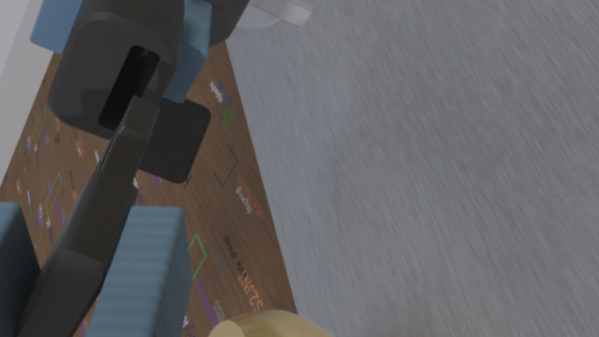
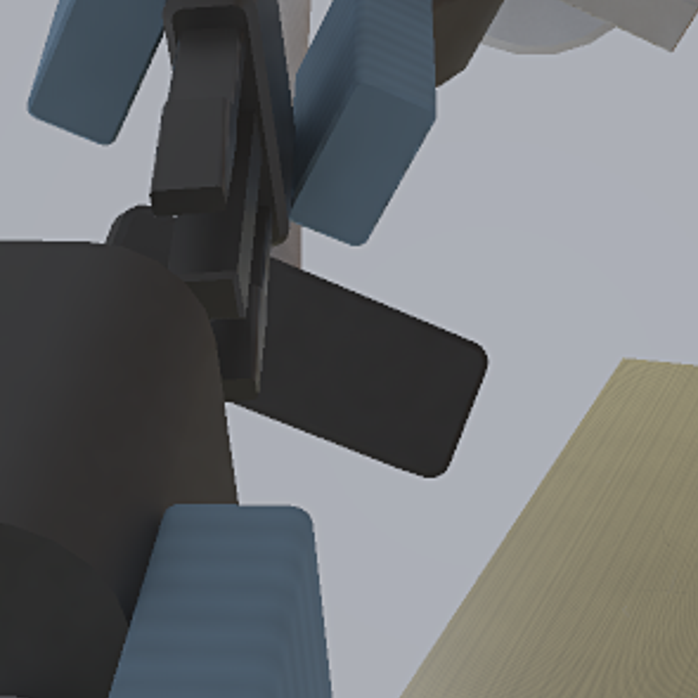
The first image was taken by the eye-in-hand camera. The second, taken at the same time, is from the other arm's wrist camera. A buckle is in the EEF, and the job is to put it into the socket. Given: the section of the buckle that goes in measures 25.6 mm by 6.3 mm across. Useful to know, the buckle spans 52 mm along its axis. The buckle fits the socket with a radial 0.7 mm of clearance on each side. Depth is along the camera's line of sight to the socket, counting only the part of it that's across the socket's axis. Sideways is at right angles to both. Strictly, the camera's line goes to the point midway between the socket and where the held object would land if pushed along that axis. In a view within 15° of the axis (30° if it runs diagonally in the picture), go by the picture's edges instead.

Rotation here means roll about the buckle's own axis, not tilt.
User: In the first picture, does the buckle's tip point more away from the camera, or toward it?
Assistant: Away
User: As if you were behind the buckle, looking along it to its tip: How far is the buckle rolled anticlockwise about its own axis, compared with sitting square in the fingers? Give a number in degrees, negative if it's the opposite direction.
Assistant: -31
